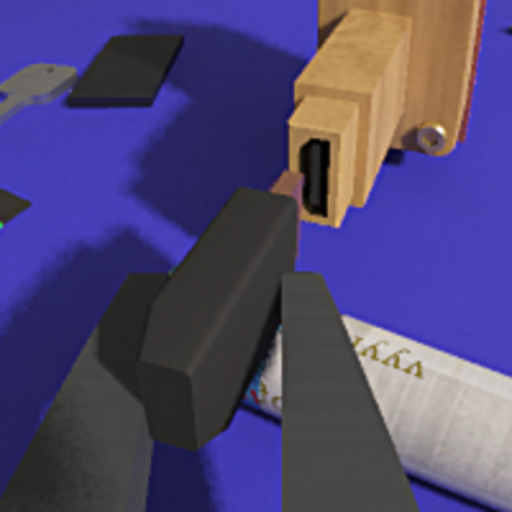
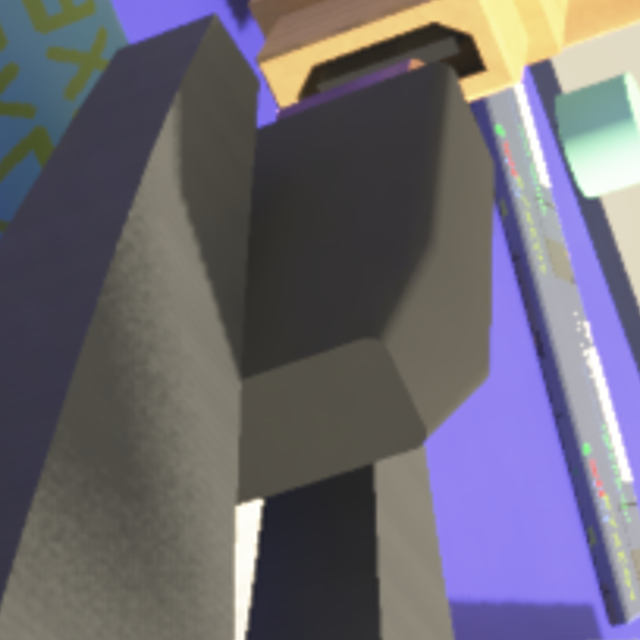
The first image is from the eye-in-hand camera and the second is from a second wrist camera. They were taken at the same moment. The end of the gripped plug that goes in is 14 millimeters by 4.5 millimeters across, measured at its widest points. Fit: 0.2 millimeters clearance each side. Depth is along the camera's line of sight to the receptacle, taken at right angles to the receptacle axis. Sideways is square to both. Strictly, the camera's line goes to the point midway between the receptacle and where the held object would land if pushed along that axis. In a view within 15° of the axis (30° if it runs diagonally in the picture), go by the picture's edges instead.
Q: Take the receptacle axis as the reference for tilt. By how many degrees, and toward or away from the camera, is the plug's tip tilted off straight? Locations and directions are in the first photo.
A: 4 degrees, away from the camera.
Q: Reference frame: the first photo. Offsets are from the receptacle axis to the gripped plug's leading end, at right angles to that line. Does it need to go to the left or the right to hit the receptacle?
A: right
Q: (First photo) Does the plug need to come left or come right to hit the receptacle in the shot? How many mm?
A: Right, 1 mm
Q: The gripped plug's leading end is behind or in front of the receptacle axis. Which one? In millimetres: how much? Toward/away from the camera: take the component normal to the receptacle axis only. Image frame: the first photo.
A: 0 mm
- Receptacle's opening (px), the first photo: [313, 177]
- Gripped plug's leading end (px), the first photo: [287, 212]
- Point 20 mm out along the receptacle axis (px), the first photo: [271, 254]
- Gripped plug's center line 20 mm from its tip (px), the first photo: [237, 292]
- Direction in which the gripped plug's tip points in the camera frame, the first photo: [0.31, -0.60, 0.74]
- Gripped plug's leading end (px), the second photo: [358, 111]
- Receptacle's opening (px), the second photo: [385, 72]
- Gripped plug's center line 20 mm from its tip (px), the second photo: [328, 235]
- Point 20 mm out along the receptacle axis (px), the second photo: [341, 185]
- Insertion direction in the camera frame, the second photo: [0.13, -0.44, 0.89]
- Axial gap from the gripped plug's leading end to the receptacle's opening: 10 mm
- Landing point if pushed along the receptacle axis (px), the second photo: [379, 60]
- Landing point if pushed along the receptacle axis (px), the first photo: [306, 176]
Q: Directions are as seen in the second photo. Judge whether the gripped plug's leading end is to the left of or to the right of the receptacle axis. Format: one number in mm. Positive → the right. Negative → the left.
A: -1
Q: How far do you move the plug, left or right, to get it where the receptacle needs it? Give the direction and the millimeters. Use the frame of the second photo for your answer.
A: 1 mm right
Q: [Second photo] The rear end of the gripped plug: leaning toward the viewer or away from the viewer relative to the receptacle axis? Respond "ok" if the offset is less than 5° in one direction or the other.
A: ok
